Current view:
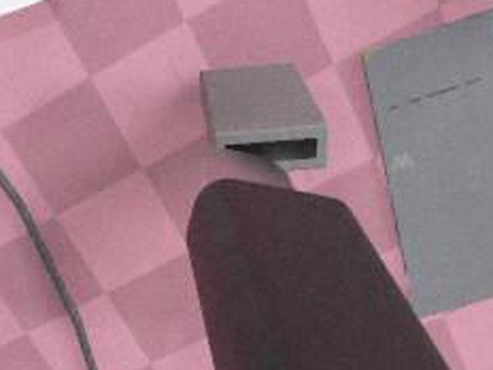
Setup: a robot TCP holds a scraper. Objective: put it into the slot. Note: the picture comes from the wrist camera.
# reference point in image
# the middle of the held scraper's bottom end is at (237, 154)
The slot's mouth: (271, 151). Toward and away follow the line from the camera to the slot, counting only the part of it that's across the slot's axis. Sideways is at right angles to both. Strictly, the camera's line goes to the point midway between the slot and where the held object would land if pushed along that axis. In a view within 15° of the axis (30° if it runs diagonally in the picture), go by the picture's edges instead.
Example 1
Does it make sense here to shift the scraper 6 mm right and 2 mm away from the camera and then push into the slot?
Not yet. Swing the scraper's tail end 2.7° left, pivoting on its tip. Turn it 16.6° counterclockwise, as seen from its tail end. Then make that move, and push it straight in.
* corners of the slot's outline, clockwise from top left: (225, 144), (317, 137), (316, 158), (225, 165)
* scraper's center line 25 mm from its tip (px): (260, 209)
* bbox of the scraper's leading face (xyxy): [207, 145, 268, 162]
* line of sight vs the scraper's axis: 20.9°
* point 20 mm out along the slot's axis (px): (286, 194)
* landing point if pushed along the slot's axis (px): (236, 150)
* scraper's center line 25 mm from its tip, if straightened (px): (252, 209)
